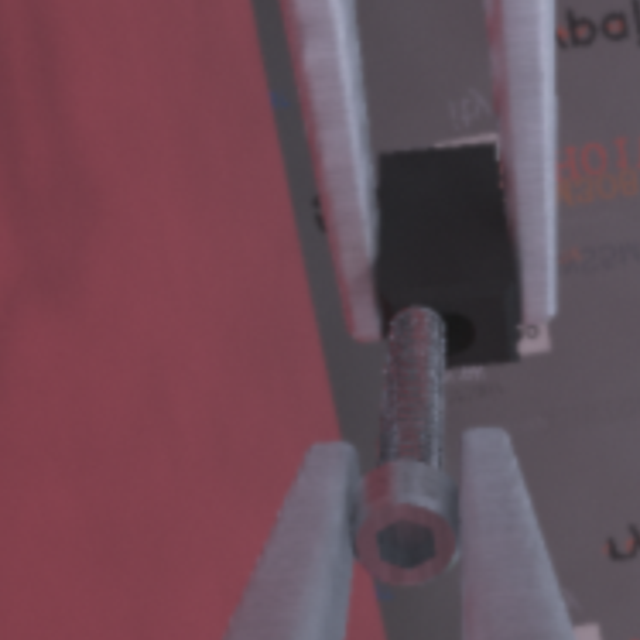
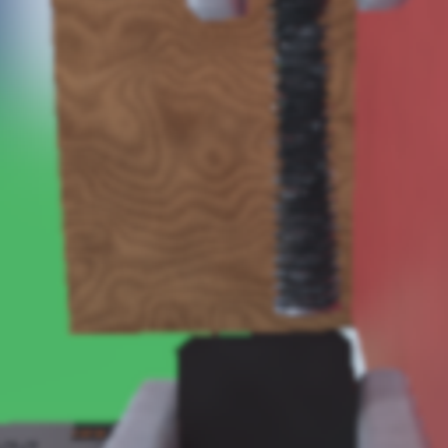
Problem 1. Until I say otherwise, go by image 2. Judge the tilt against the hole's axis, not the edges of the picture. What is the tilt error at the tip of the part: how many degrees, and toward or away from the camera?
18° away from the camera
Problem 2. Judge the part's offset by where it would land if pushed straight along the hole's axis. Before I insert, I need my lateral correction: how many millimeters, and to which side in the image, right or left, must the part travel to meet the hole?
4 mm, left
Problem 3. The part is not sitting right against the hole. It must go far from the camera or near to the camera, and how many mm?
Far from the camera, by 4 mm.
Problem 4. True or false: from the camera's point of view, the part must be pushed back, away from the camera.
True
